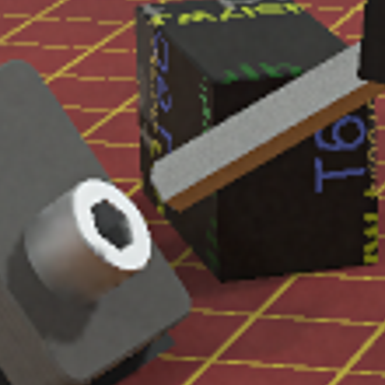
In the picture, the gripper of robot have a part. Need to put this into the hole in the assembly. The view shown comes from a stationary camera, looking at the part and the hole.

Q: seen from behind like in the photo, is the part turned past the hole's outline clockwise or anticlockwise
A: anticlockwise

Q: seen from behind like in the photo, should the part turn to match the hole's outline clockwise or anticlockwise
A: clockwise

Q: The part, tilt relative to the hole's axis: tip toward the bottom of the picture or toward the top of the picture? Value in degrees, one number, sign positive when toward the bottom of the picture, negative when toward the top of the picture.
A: -5.1

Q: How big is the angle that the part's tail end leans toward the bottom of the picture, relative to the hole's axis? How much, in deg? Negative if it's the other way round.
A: 5.1

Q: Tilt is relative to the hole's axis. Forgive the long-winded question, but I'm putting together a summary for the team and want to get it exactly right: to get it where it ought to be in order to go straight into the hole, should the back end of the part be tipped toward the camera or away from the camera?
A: Toward

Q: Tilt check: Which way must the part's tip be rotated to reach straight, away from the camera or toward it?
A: The tip must be rotated 10.2° away from the camera.
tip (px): [164, 188]
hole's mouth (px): [112, 224]
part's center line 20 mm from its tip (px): [261, 131]
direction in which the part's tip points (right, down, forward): [-0.83, 0.48, 0.27]
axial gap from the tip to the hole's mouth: 12.6 mm
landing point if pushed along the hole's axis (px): [113, 225]
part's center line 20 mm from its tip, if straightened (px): [248, 128]
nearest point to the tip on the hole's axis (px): [164, 187]
